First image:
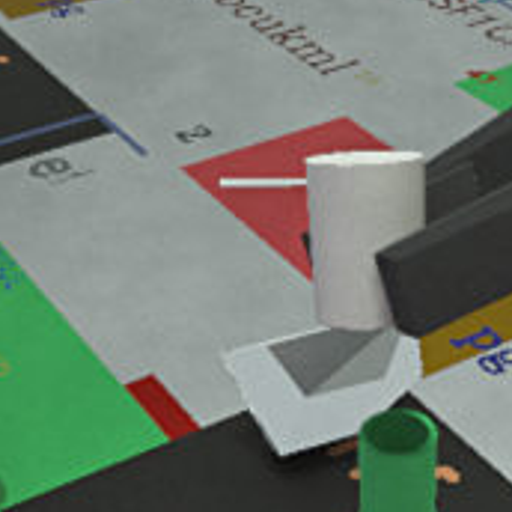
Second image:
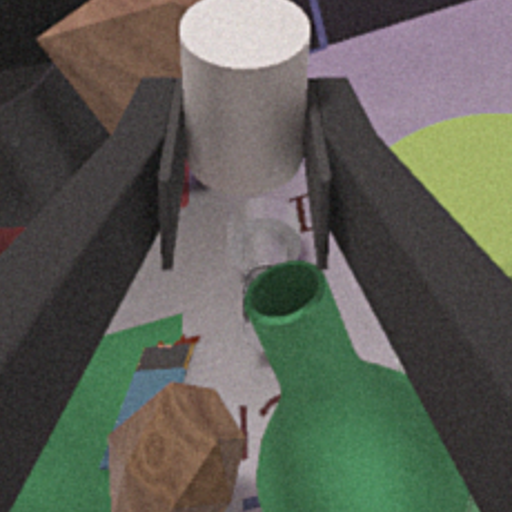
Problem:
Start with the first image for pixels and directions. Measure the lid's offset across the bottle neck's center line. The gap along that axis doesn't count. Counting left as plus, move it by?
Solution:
-4 mm
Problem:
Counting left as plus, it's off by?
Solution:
4 mm
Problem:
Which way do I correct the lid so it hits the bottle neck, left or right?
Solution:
right
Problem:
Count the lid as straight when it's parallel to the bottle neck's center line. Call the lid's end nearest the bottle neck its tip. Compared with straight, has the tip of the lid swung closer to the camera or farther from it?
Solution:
closer
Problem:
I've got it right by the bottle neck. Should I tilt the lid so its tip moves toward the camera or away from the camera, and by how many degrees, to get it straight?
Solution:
Tip away from the camera, 21.2°
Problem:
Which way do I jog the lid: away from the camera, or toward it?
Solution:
away
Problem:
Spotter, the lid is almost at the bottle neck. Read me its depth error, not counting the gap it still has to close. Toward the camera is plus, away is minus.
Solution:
+1 mm
